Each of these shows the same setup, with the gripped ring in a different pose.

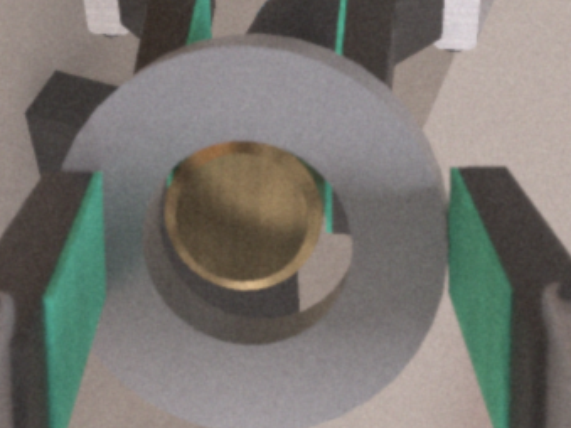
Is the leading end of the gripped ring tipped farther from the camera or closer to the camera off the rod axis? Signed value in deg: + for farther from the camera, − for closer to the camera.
0

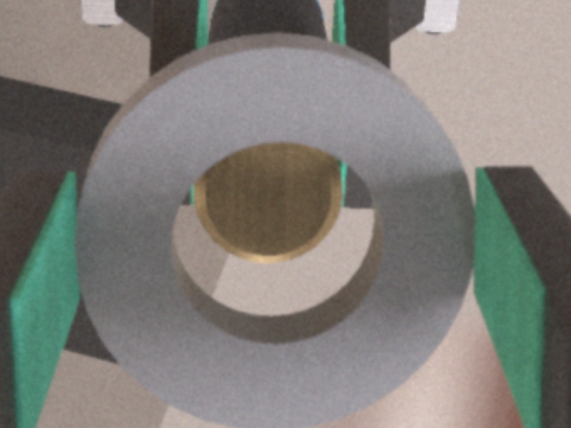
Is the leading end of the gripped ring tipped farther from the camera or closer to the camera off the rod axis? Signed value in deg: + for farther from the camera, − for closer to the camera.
0

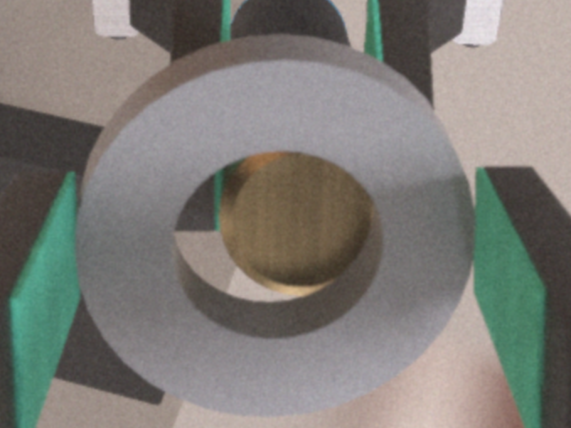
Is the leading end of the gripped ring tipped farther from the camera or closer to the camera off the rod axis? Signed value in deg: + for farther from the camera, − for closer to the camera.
-10

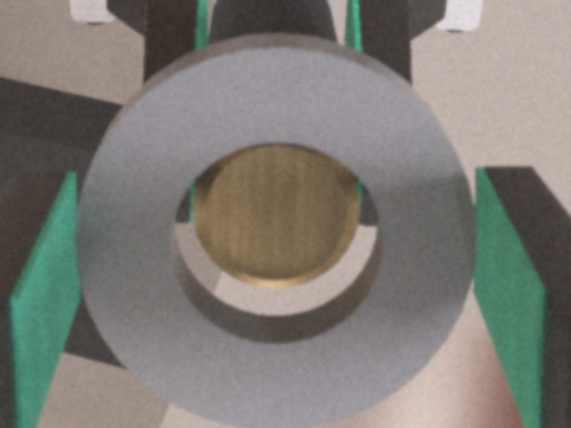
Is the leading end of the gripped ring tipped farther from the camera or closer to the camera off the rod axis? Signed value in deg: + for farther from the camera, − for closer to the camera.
0

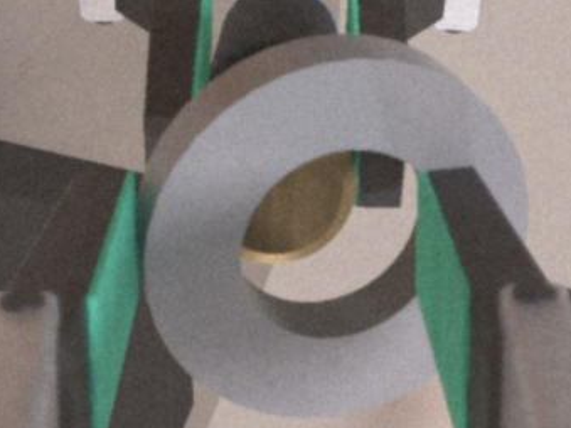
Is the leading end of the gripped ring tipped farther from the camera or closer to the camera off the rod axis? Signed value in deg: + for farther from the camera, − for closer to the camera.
-13
